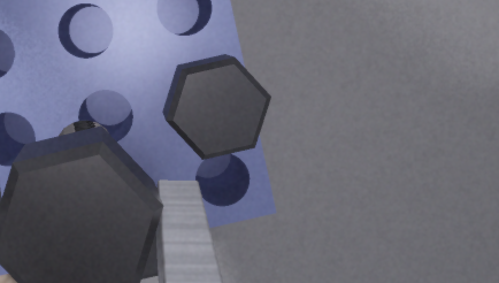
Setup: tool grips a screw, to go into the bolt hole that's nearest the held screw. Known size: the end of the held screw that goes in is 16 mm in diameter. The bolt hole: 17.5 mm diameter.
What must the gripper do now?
Swing the screw's back end 4 deg to the left, pivoting on its leading end. Move the screw 4.7 mm to the right and 4.0 mm toward the top of the picture. Then guide it straight in.
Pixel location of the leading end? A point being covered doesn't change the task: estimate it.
(84, 148)
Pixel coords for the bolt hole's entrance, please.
(105, 117)
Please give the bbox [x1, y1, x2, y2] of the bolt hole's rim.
[78, 89, 133, 144]
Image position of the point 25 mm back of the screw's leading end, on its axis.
(81, 172)
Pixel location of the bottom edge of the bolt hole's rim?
(105, 144)
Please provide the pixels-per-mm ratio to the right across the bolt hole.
3.1
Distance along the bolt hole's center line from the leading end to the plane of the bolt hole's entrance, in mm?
Unclear from nearly end-on: roughly 20 to 38 mm. A side view would settle it.
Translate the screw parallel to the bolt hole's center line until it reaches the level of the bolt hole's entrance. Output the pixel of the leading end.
(91, 129)
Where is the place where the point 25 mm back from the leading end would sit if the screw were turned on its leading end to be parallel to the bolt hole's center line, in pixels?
(74, 175)
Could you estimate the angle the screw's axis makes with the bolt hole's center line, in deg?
4
